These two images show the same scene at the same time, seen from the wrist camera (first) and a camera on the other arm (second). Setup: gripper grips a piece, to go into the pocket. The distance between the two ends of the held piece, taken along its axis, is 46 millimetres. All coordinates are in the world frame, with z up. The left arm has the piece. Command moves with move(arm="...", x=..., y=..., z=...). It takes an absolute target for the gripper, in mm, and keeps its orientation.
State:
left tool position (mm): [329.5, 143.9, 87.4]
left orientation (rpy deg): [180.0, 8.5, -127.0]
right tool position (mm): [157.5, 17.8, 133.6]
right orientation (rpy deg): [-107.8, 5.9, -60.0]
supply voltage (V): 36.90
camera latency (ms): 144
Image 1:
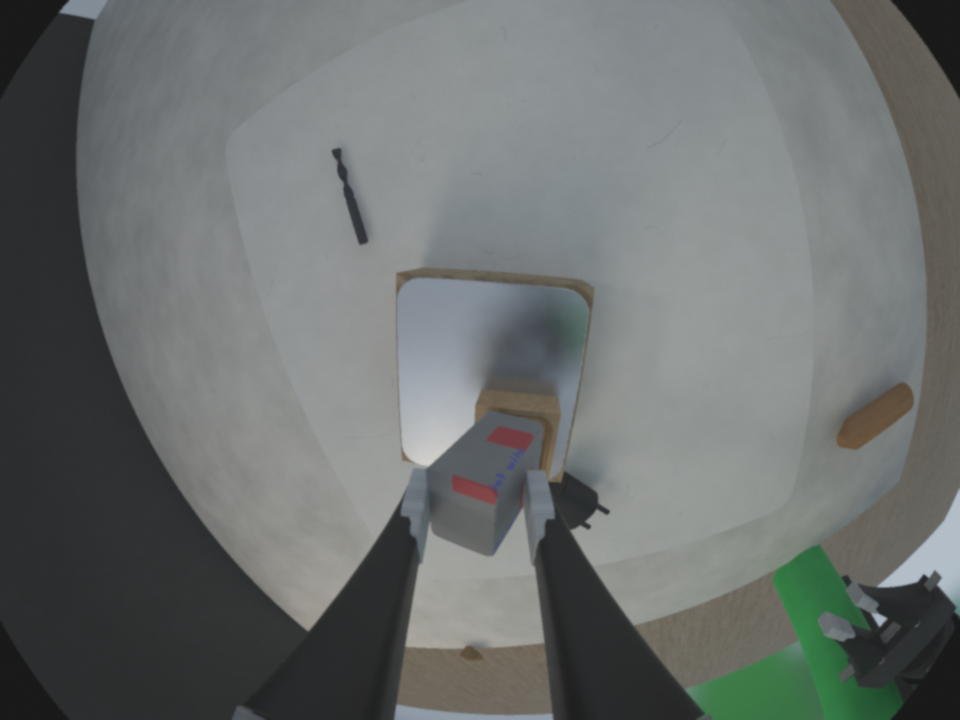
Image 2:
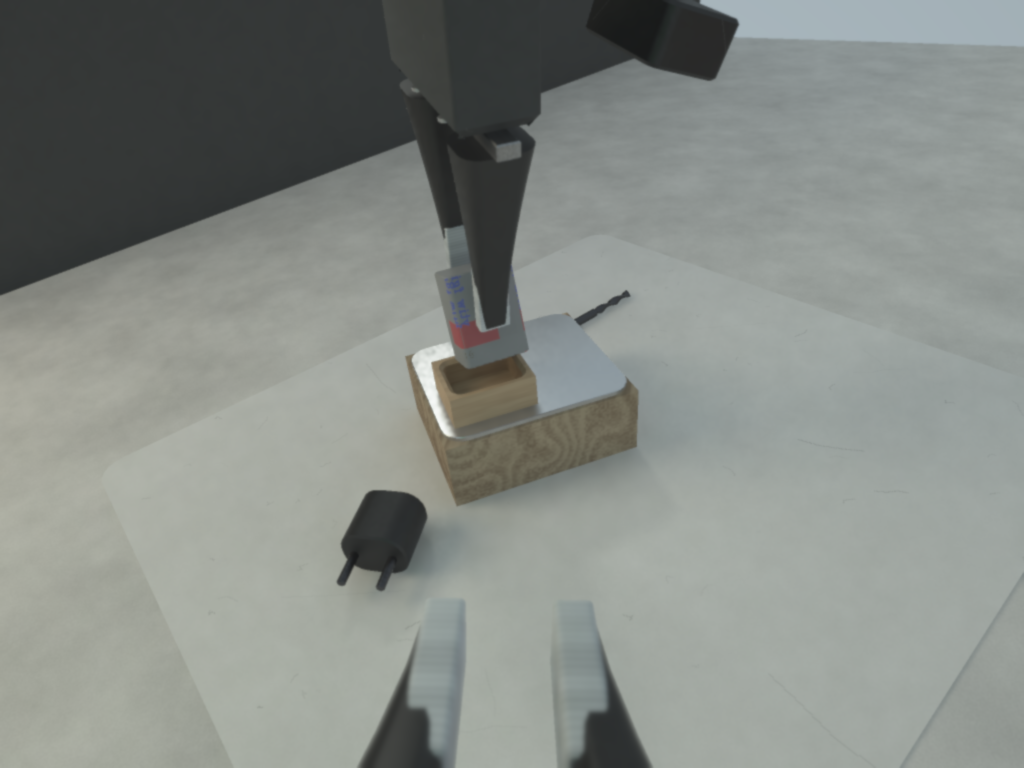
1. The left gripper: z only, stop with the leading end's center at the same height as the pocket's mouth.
move(arm="left", x=329.5, y=143.9, z=80.9)
